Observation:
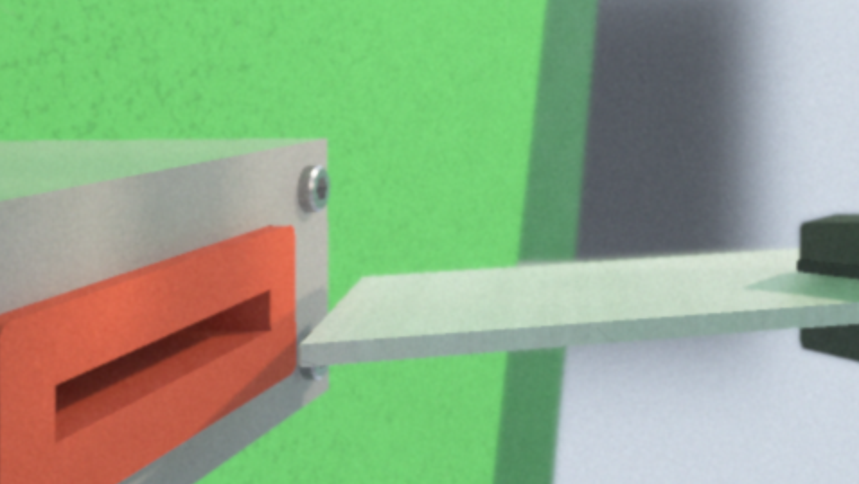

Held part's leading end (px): [334, 316]
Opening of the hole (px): [180, 353]

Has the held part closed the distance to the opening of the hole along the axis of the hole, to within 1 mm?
No
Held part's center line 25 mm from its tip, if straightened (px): [567, 314]
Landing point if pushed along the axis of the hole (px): [277, 317]

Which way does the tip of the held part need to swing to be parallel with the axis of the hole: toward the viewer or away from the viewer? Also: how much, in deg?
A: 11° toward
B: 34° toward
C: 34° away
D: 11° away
D

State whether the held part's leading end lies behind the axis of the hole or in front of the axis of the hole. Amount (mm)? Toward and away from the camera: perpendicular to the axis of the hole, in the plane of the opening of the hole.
18.9 mm behind

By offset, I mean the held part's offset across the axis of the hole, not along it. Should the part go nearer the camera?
Yes

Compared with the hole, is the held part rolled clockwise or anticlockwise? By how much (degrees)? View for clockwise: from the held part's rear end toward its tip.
0°

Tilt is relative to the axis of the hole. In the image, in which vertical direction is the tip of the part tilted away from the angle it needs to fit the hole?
Down

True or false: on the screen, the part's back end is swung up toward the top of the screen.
True
